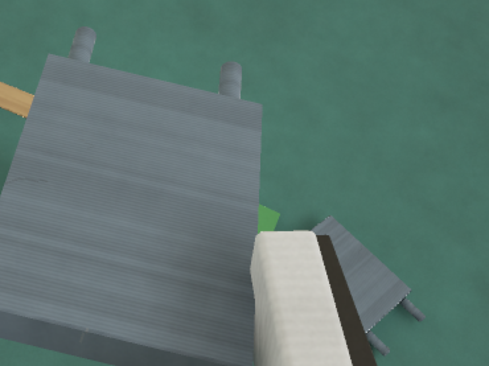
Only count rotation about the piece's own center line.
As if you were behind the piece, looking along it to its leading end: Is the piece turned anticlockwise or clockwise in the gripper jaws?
Clockwise
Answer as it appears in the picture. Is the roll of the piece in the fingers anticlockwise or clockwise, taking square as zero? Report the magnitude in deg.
Clockwise, 11°
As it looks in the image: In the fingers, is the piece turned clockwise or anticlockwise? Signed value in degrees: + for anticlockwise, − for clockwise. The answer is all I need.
-11
